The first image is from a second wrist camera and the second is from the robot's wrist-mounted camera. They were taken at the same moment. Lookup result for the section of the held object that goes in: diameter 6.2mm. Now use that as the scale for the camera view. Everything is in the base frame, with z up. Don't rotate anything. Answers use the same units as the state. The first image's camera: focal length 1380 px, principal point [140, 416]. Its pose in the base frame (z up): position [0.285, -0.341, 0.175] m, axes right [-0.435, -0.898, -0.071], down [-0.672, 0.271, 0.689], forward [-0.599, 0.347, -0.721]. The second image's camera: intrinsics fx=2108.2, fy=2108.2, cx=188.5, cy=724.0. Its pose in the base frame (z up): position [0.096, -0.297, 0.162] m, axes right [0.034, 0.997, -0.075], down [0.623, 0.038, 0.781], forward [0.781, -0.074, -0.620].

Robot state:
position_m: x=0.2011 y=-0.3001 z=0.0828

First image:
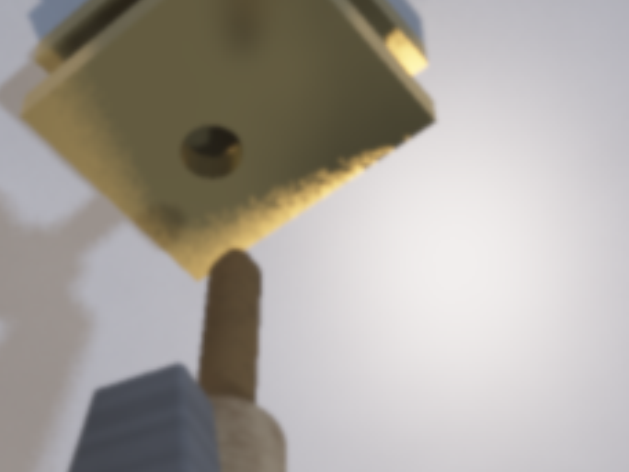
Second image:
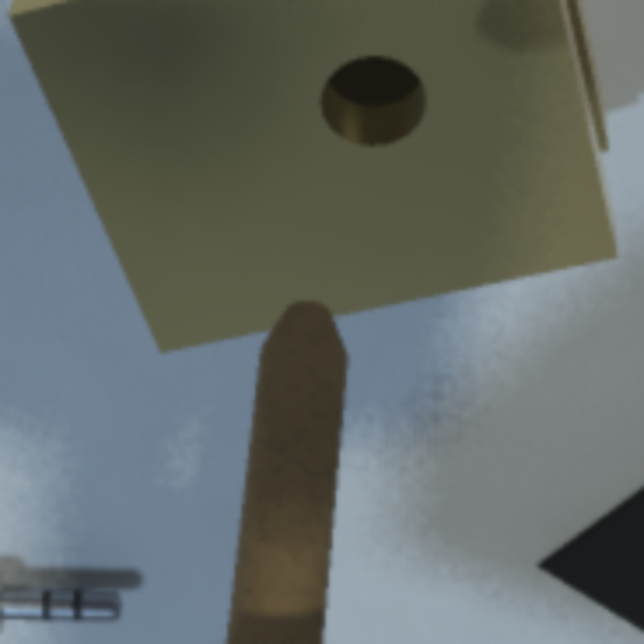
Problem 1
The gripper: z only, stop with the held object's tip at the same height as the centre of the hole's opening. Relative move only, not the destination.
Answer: x=0.0000 y=0.0000 z=-0.0256
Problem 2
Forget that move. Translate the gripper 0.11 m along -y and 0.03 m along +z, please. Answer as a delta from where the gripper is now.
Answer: x=0.0000 y=-0.1100 z=0.0300
